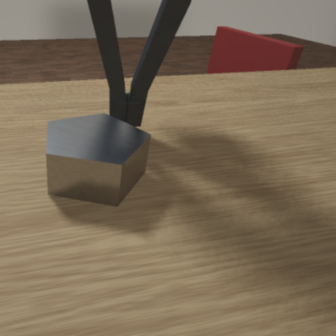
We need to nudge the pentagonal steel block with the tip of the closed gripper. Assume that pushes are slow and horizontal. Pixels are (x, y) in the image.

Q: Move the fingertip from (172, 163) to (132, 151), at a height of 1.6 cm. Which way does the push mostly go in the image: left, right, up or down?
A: left

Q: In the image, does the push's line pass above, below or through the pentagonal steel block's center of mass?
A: Above it

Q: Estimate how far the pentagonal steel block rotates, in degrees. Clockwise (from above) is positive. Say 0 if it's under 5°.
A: -23
